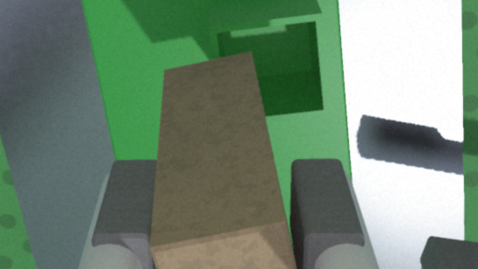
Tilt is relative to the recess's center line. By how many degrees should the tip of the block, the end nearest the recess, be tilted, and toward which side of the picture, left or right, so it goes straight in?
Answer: 2° to the right
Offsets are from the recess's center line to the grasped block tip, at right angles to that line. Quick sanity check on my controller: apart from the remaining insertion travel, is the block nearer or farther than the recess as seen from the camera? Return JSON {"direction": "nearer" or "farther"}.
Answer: {"direction": "farther"}
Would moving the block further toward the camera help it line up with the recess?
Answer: Yes
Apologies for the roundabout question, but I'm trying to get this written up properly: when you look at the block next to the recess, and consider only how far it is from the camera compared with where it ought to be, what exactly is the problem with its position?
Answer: It's too far from the camera
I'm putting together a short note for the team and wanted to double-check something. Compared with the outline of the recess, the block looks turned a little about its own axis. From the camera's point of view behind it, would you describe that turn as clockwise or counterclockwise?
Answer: Counterclockwise
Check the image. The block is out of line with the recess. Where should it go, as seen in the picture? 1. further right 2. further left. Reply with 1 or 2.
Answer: 1
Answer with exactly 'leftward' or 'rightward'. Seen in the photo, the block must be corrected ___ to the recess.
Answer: rightward
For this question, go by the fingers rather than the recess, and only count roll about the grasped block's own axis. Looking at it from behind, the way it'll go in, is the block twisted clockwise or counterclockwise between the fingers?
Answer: counterclockwise
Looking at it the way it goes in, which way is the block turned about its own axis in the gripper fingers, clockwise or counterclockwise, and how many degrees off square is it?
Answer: 11° counterclockwise
